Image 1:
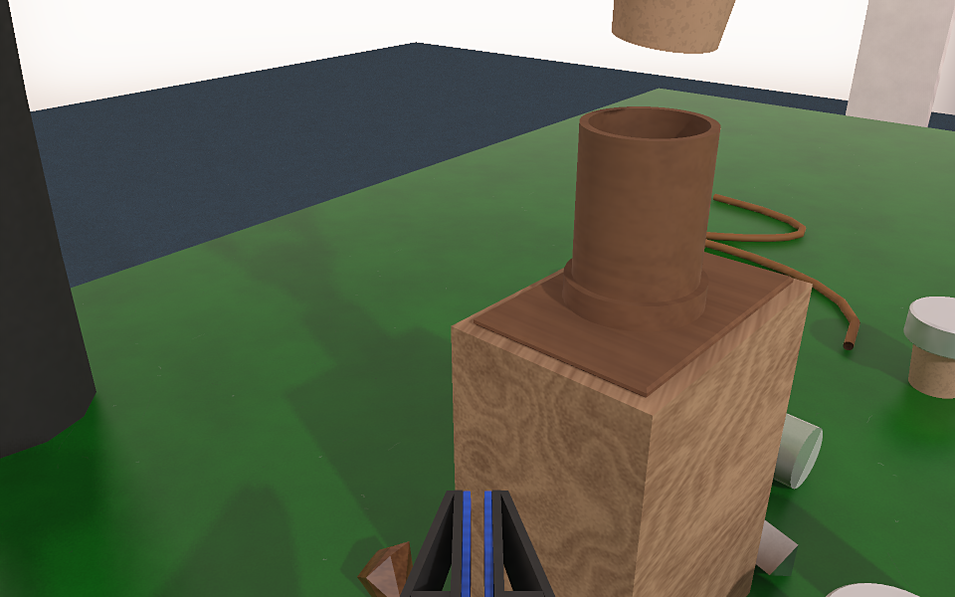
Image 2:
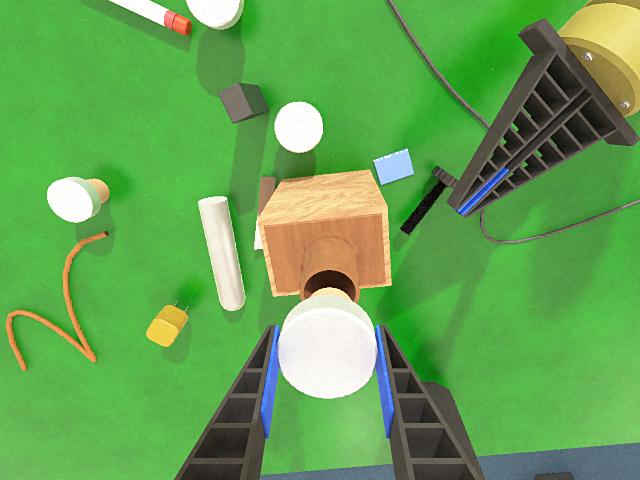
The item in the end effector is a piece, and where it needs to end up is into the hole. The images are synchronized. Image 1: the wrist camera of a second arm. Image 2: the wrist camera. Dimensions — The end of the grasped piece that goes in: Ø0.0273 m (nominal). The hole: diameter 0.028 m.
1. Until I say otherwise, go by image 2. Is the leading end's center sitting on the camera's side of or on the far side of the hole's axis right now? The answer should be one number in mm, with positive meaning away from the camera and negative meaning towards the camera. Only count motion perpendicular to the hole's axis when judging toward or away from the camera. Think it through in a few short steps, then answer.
Image 2: leading end at (329,310), hole at (329,293)
Image 1: leading end at (664,38), hole at (648,122)
Let g be the gap along the axis, d the offset away from image 2's camera, and s the offset to the right in image 2
s ≈ 0.2 mm
In image 2 it looks 8.1 mm out along the axis: 0.52 g + 0.85 d = 8.1
In image 1 it looks 18.1 mm out along the axis: 0.97 g + 0.15 d - 0.19 s = 18.1
Solving: g = 19.0 mm, d = -2.1 mm
=> -2.1

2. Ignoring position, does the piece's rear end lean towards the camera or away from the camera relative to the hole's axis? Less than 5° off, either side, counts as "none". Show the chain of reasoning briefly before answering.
Leading end at (329,310)
30 mm back along its center line: (327,344)
If it were straight, that would be at (328,353)
The difference has a component of 8.7 px towards the camera
At about 2.01 px/mm, that's 8.7 / 2.01 = 4.3 mm
Its rear end leans asin(4.3 / 30) = 8° that way, so its leading end points away from the camera
=> towards

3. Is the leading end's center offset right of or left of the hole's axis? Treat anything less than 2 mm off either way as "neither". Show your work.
Leading end at (329,310), hole at (329,293)
Gap along the axis ≈ 19.0 mm
Pushed straight in, it lands at (330,289)
Its miss has a component of 0.3 px right
Scale that way ≈ 1.88 px/mm
Offset = 0.3 / 1.88 = 0.2 mm
=> neither

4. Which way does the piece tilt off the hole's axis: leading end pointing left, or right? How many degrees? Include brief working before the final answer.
Leading end at (329,310)
30 mm back along its center line: (327,344)
If it were straight, that would be at (328,353)
The difference has a component of 1.5 px left
At about 2.51 px/mm, that's 1.5 / 2.51 = 0.6 mm
Its rear end leans asin(0.6 / 30) = 1° that way, so its leading end points right
=> right, 1°

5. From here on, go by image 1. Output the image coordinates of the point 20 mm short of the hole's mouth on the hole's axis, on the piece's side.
(657,32)

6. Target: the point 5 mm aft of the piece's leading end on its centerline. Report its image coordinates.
(669,14)

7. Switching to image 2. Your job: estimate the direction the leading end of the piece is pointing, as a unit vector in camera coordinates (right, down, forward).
[0.03, -0.25, 0.97]

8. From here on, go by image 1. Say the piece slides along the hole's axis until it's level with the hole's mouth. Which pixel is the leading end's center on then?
(656,124)
